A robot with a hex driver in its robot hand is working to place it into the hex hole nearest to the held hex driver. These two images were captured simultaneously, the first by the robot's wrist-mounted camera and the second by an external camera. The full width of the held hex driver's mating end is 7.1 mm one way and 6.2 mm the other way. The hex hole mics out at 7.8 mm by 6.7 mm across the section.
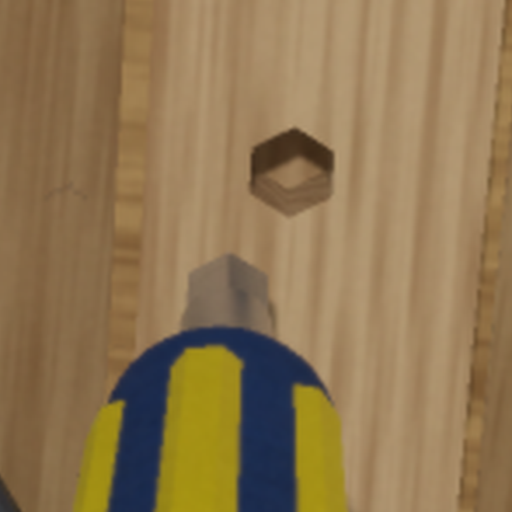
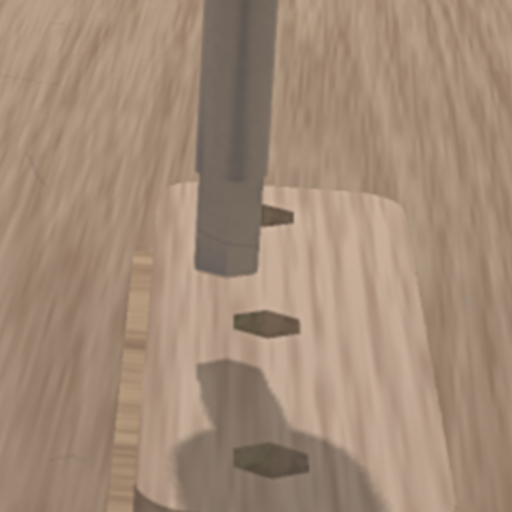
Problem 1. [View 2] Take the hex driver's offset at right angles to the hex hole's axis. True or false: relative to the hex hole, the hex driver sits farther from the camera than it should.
False
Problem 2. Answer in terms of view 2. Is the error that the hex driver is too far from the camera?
No
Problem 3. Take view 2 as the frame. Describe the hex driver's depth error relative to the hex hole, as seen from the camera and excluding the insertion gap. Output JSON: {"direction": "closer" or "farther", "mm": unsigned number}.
{"direction": "closer", "mm": 8}
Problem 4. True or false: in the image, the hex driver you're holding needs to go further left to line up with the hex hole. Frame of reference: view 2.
False
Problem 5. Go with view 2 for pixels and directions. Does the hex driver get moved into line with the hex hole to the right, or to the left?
right
